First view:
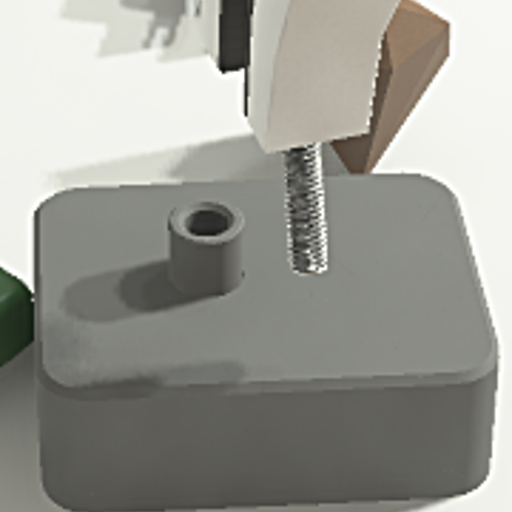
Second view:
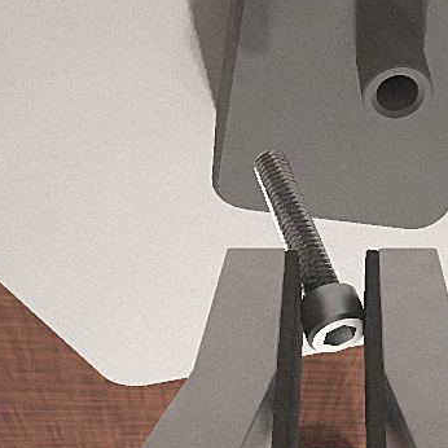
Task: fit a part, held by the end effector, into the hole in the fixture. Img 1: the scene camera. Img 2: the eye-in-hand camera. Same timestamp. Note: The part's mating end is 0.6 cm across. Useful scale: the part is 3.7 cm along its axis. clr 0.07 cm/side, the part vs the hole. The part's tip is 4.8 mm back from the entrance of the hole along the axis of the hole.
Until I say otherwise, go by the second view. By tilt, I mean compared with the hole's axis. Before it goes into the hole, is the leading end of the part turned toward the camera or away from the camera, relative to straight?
toward

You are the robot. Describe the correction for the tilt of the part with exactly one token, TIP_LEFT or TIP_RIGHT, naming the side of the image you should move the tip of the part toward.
TIP_RIGHT

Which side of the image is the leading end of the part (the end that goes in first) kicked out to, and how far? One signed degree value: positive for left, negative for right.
15°

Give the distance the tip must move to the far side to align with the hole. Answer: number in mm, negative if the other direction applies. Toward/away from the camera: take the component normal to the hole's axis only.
-7.3

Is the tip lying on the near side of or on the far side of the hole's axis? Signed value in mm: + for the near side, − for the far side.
-7.3
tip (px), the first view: [308, 267]
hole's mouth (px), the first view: [206, 219]
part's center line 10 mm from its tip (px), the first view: [305, 207]
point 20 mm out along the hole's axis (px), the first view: [205, 117]
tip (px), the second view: [270, 162]
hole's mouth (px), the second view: [398, 96]
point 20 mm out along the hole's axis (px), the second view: [415, 178]
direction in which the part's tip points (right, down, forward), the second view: [-0.33, -0.76, 0.57]
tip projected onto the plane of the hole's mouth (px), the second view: [269, 143]
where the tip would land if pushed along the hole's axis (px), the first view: [308, 291]

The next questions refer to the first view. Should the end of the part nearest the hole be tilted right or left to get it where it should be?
left

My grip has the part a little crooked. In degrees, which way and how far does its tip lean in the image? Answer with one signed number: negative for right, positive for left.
-4°
